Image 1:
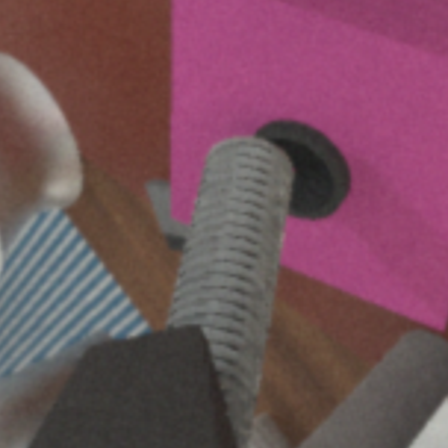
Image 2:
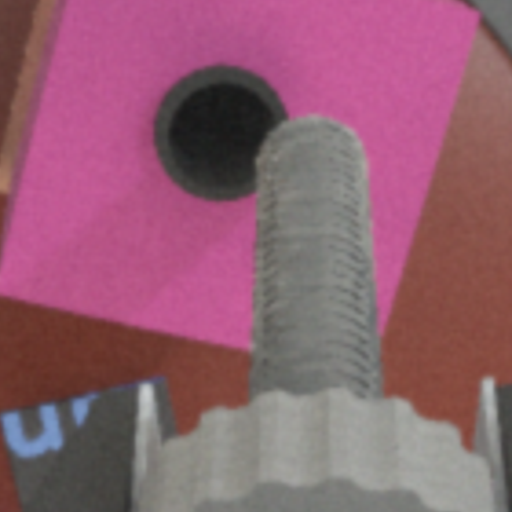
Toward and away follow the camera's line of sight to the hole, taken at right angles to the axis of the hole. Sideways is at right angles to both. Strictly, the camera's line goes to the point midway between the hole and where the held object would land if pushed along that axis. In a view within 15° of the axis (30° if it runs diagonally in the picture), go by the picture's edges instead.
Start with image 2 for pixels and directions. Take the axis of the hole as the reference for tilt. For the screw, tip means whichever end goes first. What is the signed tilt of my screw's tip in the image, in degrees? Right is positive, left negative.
15.9°
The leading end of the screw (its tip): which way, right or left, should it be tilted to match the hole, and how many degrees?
Left, 15.9°
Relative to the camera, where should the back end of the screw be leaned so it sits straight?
Toward the camera
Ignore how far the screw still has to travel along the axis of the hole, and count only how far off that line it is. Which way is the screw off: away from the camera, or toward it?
away
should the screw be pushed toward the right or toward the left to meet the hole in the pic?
toward the left
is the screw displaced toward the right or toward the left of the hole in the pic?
toward the right
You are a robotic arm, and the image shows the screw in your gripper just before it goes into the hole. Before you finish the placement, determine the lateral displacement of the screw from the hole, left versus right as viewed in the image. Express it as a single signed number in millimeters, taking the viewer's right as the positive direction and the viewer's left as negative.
+7.7 mm
